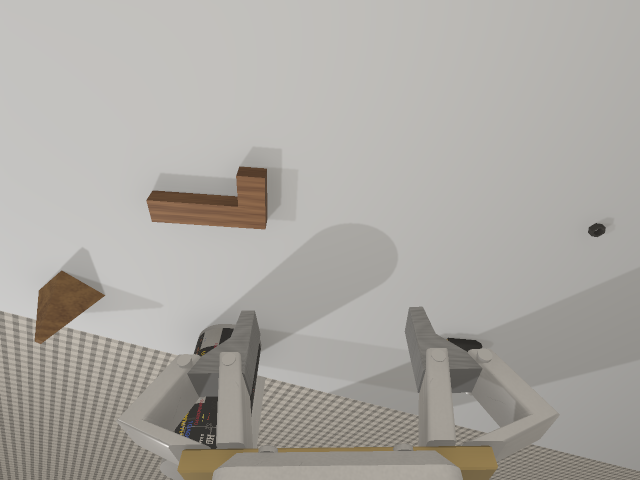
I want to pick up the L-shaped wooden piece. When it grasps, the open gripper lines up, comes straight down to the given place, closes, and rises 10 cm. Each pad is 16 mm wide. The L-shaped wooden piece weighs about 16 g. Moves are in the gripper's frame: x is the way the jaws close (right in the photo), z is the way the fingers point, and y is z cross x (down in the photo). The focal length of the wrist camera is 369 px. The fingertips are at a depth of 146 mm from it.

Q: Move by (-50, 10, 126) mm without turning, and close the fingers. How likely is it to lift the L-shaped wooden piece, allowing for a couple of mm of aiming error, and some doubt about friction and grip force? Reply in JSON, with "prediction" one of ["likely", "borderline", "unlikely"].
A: {"prediction": "borderline"}
